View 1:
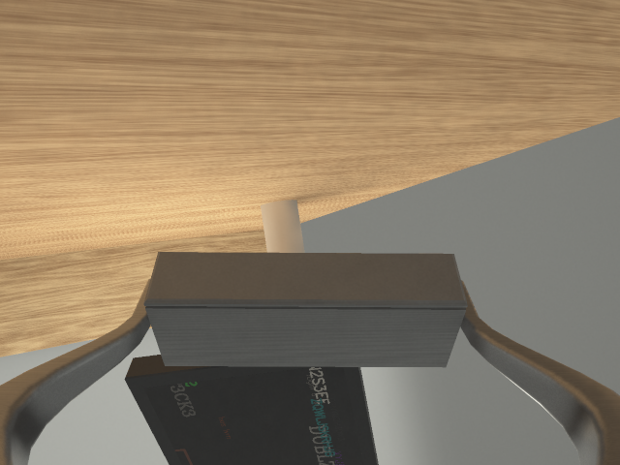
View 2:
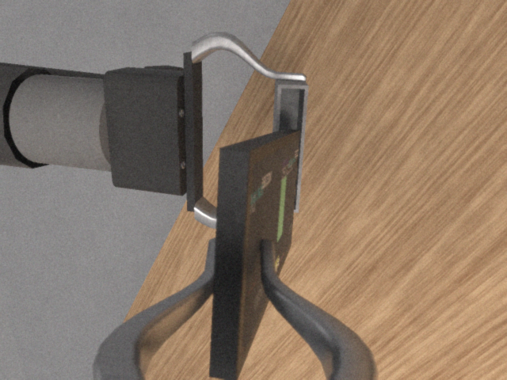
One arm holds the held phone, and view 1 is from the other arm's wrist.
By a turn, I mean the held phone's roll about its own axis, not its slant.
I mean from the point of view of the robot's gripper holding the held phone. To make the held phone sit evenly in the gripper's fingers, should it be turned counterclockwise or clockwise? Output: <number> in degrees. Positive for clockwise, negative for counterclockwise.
-1

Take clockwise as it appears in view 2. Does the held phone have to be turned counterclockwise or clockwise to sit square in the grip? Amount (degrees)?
counterclockwise, 1 deg

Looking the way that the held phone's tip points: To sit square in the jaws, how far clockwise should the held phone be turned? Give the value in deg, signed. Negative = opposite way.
-1

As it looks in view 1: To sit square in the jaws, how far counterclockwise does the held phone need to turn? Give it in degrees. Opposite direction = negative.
-1

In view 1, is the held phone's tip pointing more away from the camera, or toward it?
toward

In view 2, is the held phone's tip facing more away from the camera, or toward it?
away
